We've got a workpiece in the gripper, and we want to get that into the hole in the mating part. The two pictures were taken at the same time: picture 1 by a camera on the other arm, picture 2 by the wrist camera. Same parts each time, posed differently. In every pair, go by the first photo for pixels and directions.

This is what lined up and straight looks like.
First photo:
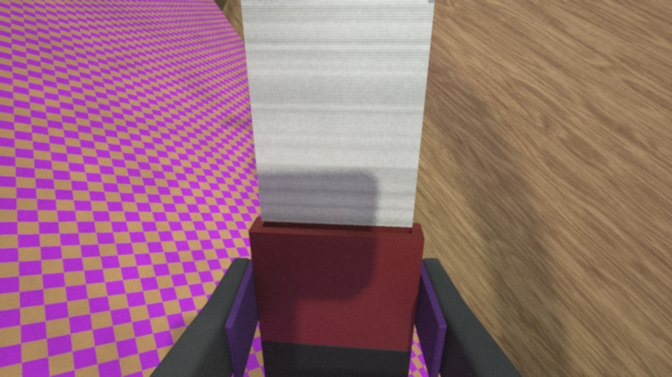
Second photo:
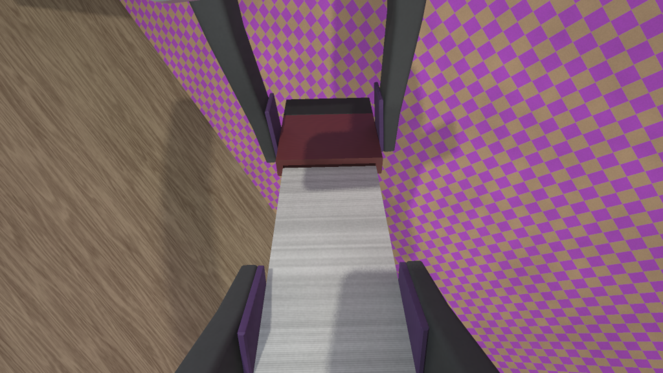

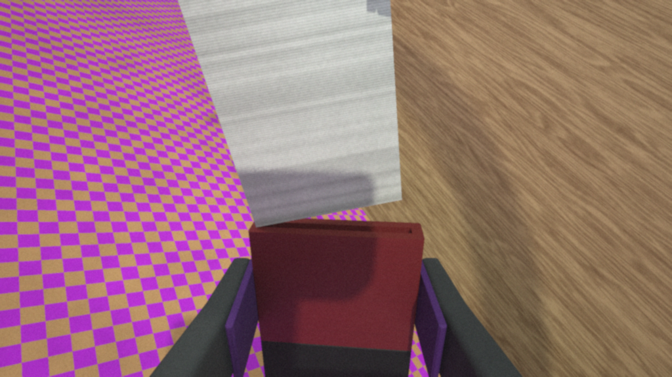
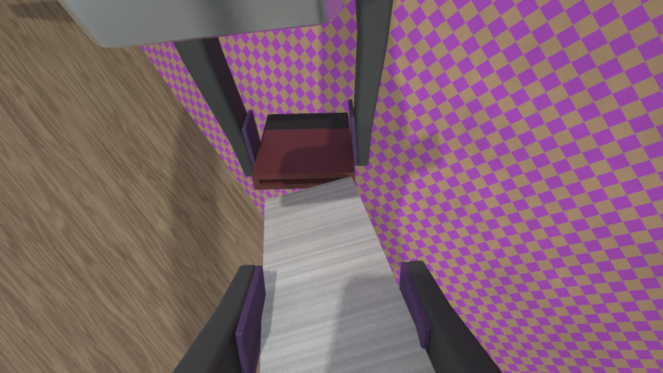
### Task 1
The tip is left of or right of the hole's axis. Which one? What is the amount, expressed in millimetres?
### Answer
Left, 1.8 mm

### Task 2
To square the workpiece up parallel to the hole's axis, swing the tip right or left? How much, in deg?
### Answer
Left, 9°

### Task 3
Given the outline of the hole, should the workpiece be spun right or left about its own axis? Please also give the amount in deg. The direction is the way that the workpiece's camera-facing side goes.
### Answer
Left, 11°

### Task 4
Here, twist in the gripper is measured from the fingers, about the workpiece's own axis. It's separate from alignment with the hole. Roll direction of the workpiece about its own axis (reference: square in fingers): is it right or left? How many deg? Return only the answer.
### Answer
Right, 12°
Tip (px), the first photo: (328, 211)
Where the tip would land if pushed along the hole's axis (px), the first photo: (329, 222)
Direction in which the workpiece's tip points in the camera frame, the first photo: [0.15, 0.83, 0.53]

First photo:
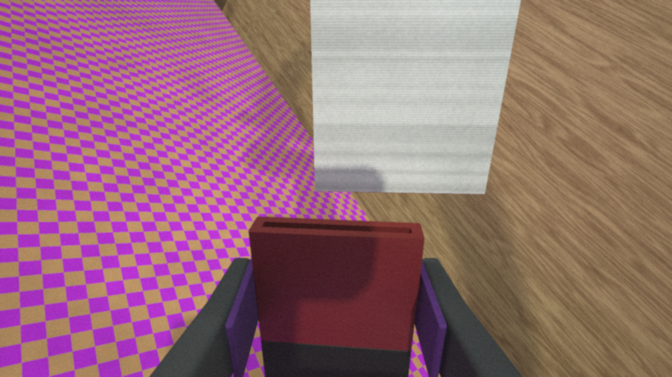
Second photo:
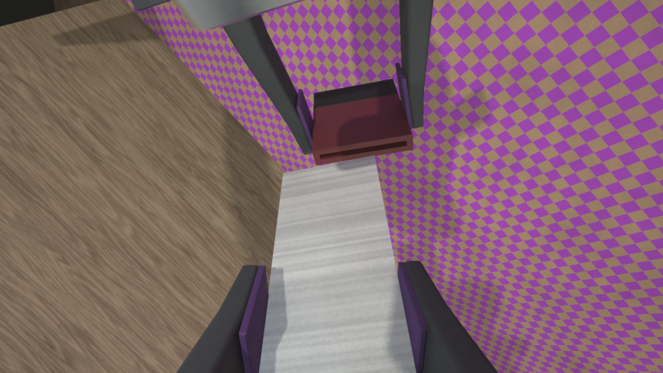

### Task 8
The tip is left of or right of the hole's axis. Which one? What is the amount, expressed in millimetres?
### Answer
Right, 14.8 mm

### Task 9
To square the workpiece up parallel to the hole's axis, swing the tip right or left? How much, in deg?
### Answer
0°

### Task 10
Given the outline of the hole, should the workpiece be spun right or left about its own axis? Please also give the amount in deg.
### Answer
Left, 2°

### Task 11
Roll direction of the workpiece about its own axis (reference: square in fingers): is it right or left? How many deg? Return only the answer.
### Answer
Right, 12°
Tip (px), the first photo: (398, 190)
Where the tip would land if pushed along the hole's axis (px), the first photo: (394, 238)
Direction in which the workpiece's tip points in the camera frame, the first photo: [0.00, 0.92, 0.40]

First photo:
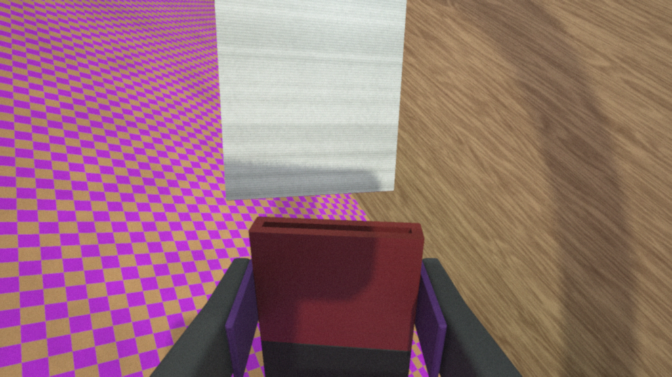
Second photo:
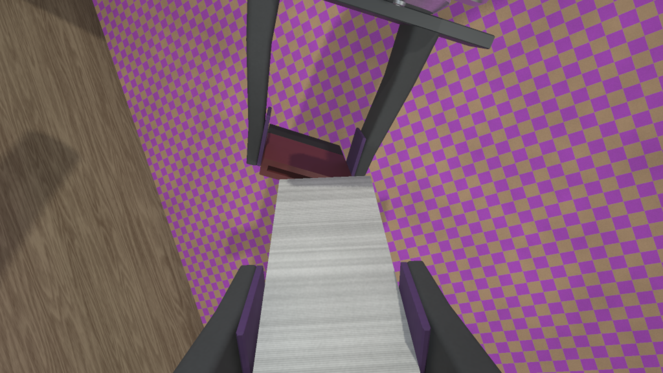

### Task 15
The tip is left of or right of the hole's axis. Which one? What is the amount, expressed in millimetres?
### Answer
Left, 5.1 mm

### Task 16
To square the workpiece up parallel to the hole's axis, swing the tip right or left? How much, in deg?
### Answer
Right, 2°

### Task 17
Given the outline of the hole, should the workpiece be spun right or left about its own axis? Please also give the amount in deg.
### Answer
Left, 22°

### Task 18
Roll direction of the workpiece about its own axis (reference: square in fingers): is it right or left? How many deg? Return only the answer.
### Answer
0°
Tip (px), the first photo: (314, 194)
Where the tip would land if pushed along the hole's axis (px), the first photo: (315, 241)
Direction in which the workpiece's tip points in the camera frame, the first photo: [-0.02, 0.97, 0.25]

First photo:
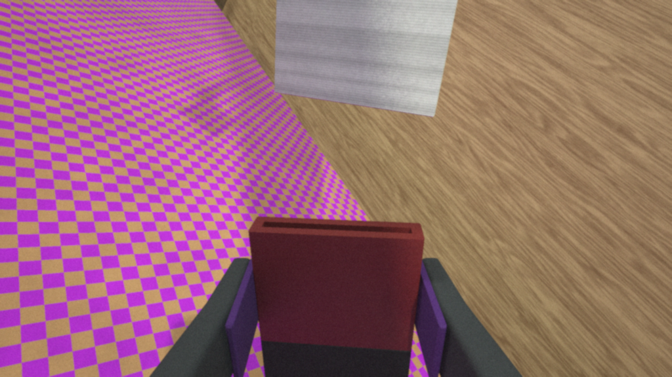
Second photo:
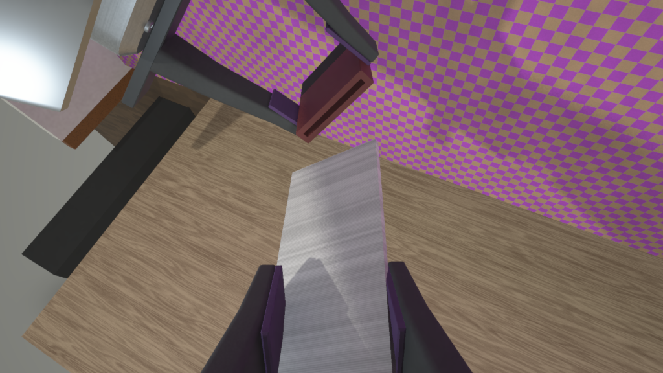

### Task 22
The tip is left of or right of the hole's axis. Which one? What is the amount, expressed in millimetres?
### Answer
Right, 3.1 mm

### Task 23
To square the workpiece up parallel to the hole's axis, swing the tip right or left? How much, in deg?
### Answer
Right, 5°

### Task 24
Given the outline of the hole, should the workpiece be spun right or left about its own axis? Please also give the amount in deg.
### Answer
Right, 17°

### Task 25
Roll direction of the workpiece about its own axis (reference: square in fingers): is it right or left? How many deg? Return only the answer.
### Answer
Right, 30°
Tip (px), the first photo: (349, 103)
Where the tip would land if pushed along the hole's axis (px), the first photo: (347, 222)
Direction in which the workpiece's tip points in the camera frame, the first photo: [-0.09, 0.92, 0.38]

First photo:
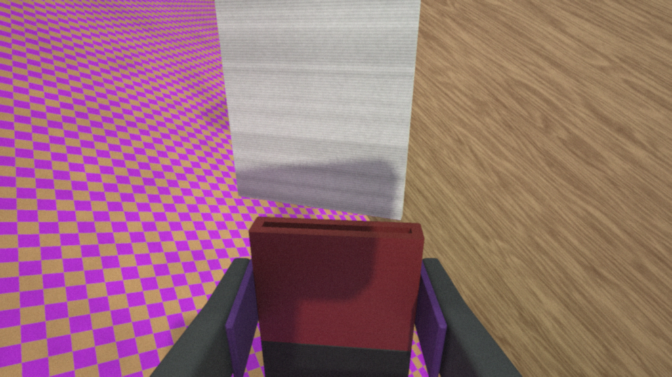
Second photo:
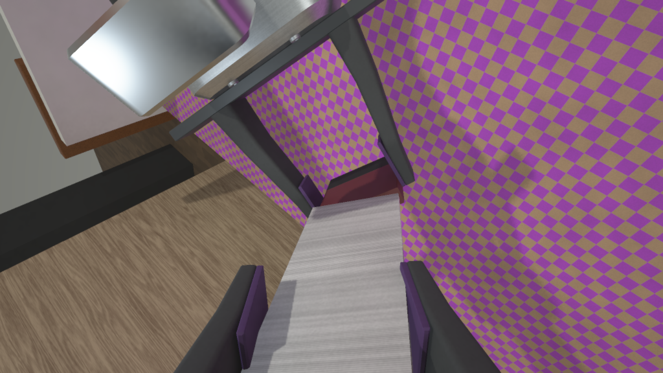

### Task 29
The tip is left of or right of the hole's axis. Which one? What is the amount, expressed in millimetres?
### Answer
Left, 4.8 mm

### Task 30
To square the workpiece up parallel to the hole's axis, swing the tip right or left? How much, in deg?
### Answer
0°

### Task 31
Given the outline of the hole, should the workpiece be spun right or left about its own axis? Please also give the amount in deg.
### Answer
Right, 13°

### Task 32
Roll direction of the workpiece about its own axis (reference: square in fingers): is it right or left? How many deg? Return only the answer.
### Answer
Right, 13°
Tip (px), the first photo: (315, 205)
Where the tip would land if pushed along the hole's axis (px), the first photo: (316, 245)
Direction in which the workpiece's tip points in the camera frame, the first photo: [0.00, 0.92, 0.40]
